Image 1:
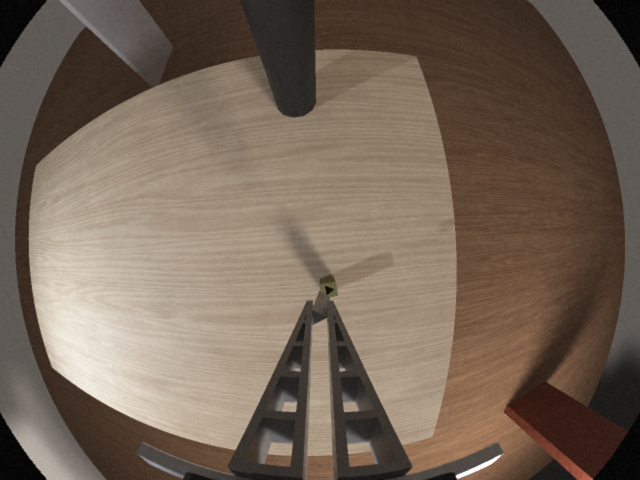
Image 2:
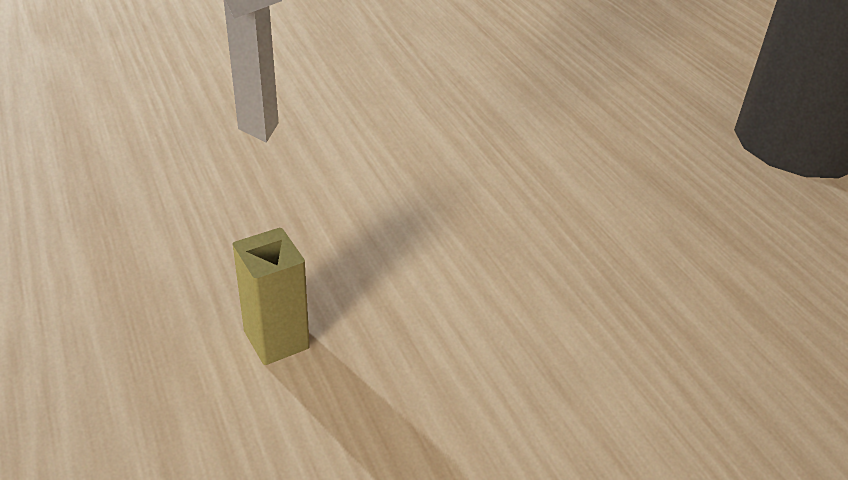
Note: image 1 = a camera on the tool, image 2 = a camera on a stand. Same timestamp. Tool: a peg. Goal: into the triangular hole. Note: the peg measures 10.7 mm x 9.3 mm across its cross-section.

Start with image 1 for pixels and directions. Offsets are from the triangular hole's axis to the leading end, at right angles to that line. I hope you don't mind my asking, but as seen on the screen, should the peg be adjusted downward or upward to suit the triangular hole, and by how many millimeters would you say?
Downward, 2 mm
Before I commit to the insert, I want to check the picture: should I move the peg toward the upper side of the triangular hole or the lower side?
Move it toward the lower side in the picture.
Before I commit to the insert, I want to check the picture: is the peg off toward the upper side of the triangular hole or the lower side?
It's off toward the upper side in the picture.
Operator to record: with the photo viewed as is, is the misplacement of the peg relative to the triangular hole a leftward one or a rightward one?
Leftward
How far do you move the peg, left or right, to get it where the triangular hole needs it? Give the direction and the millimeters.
6 mm right
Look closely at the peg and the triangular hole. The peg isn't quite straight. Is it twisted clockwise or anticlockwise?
clockwise
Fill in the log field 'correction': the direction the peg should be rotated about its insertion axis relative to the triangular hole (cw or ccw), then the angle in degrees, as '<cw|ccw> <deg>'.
ccw 10
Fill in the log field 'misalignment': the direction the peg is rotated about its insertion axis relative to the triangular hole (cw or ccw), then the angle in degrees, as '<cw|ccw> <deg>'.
cw 10
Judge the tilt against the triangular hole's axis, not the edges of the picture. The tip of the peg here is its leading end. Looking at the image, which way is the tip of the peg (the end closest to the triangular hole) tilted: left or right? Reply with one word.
right
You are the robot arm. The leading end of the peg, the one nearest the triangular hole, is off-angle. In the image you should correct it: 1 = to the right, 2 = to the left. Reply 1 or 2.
2
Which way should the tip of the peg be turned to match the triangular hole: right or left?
Left
